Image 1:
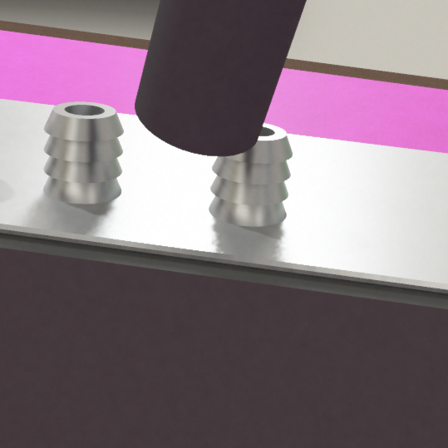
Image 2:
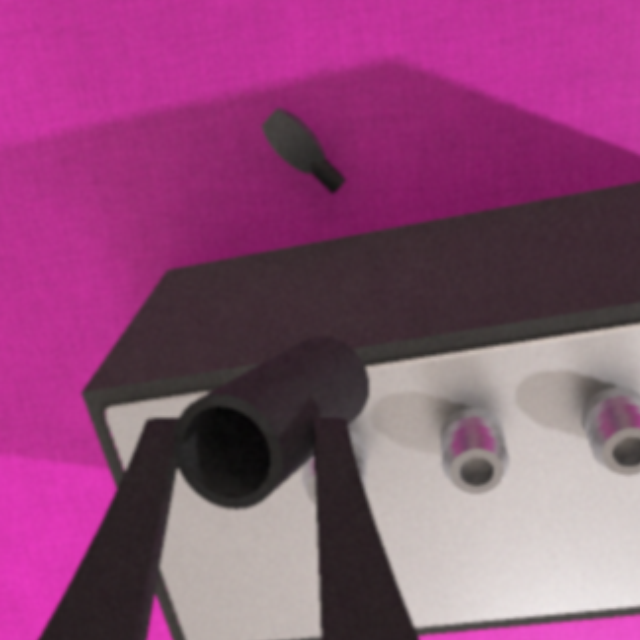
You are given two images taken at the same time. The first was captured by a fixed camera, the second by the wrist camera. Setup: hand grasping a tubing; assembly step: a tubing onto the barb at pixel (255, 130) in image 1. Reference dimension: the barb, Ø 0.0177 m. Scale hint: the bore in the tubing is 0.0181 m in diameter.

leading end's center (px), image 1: (197, 119)
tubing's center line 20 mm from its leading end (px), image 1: (227, 18)
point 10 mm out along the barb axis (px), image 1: (259, 85)
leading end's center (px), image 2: (324, 383)
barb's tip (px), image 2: (332, 490)
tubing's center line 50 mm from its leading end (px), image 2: (232, 448)
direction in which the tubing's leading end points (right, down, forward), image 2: [0.38, -0.29, 0.88]
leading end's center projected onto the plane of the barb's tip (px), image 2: (328, 362)
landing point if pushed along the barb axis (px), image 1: (193, 181)

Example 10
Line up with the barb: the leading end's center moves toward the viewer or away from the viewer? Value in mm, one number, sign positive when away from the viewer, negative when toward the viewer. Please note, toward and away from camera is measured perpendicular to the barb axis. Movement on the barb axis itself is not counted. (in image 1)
36

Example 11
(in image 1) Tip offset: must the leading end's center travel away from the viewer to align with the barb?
yes

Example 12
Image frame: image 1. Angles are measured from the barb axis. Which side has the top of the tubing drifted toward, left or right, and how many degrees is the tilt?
Right, 11°

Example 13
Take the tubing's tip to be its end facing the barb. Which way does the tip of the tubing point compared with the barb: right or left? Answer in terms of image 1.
Left

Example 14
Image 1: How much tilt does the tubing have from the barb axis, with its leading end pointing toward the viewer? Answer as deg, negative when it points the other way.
-15

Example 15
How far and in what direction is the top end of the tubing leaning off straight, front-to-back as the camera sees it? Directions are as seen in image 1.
15° toward the camera

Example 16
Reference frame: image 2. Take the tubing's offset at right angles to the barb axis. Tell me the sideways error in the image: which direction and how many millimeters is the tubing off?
Left, 6 mm
